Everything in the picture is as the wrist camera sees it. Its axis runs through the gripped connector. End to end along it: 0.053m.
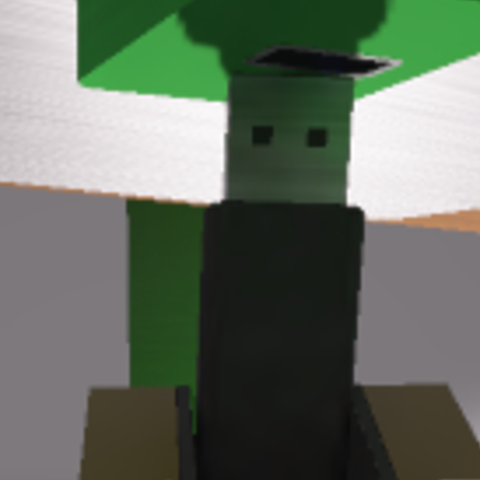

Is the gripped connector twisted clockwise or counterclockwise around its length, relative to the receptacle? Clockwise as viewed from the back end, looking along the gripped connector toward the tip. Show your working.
Across its tip, its midline runs from (228, 77) to (351, 82)
Matched to the receptacle, that would run from (236, 71) to (341, 88)
So it's rolled about 25° counterclockwise
Answer: Counterclockwise
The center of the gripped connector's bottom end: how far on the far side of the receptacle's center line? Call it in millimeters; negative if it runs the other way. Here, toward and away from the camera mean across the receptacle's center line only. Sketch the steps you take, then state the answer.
Tip at (290, 79), receptacle at (323, 62)
Gap along the axis ≈ 0.4 mm
Pushed straight in, it lands at (290, 75)
Its miss has a component of 11.4 px to the far side
Scale that way ≈ 2.85 px/mm
Offset = 11.4 / 2.85 = 4.0 mm
Answer: 4.0
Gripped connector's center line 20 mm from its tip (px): (278, 289)
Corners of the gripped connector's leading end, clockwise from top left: (230, 71), (356, 76), (347, 87), (227, 83)
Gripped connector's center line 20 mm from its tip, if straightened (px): (287, 289)
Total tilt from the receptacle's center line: 3 deg
